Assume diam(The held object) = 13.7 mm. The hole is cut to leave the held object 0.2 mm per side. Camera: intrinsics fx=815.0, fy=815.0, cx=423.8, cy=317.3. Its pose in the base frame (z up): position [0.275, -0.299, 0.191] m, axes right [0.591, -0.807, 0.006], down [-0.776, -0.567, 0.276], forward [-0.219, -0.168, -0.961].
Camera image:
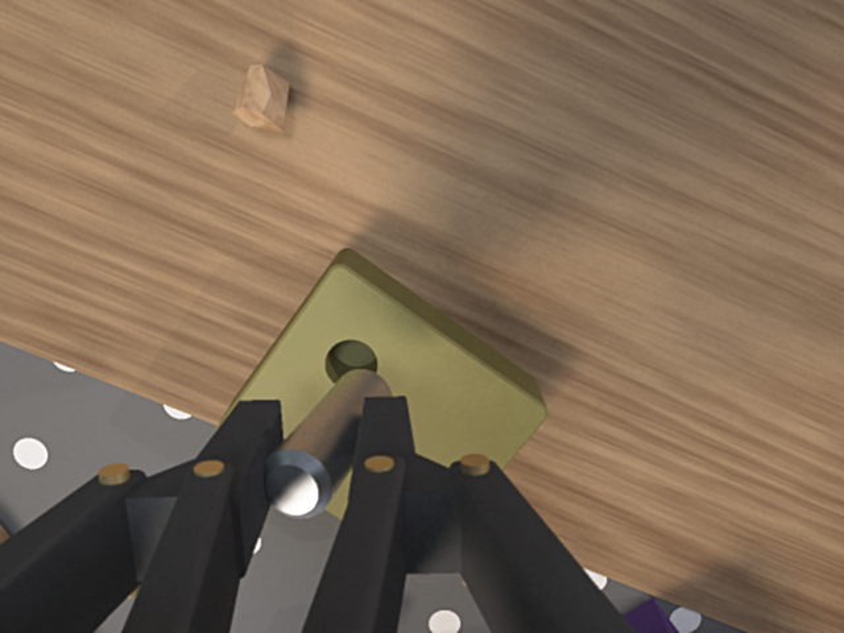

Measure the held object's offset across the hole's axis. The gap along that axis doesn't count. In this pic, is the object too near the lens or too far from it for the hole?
Too near
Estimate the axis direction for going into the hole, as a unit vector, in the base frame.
[0.00, 0.00, -1.00]
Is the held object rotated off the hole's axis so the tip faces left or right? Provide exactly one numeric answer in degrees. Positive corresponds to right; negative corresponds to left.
12.6
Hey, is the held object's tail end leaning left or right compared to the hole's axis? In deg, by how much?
left, 12.6°
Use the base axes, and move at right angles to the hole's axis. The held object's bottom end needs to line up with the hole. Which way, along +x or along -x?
-x
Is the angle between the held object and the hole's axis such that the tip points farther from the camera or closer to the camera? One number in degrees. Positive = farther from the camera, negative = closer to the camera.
-3.3
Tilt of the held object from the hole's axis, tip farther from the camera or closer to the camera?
closer
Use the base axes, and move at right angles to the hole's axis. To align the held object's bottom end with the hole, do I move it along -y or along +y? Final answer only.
+y
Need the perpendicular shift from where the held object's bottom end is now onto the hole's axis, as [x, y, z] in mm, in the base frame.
[-5.5, 3.0, 0.0]
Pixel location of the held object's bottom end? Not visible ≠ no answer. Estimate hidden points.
(366, 394)
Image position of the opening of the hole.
(351, 364)
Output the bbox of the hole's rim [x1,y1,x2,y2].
[324, 339, 377, 389]
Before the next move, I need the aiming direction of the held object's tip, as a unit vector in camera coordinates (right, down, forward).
[0.22, -0.28, 0.94]
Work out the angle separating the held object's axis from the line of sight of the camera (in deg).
27.5°
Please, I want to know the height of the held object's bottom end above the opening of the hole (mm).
27.8 mm
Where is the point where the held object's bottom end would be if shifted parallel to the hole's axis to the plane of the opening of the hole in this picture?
(372, 355)
